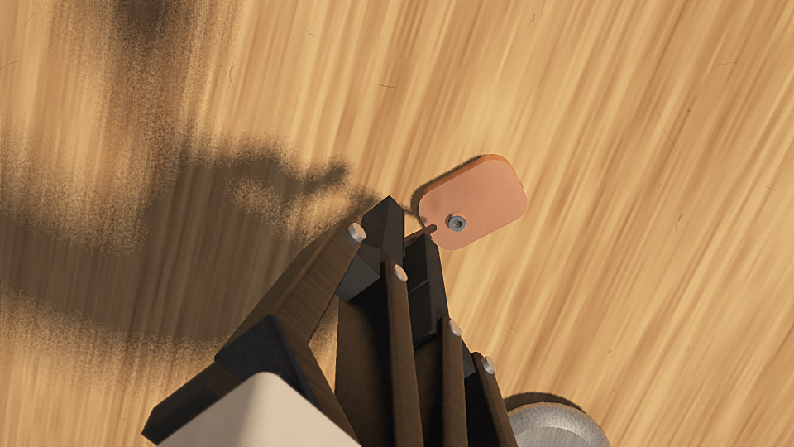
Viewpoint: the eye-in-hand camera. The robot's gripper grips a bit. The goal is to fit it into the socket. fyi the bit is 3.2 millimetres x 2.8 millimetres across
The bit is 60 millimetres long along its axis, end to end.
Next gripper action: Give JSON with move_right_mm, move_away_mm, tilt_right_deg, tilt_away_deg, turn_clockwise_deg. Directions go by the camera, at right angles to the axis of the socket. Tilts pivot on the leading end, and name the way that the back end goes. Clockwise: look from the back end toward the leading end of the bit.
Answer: {"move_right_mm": 9.0, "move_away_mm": 0.2, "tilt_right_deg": 8, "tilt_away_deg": 14, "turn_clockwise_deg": 9}
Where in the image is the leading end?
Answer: (433, 227)
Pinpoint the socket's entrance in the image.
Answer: (457, 224)
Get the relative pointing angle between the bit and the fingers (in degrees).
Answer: 26
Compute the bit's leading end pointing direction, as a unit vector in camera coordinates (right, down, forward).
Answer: [0.21, -0.08, 0.97]
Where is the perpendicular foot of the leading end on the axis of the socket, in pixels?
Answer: (457, 229)
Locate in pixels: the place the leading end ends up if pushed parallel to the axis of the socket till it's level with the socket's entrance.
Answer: (433, 222)
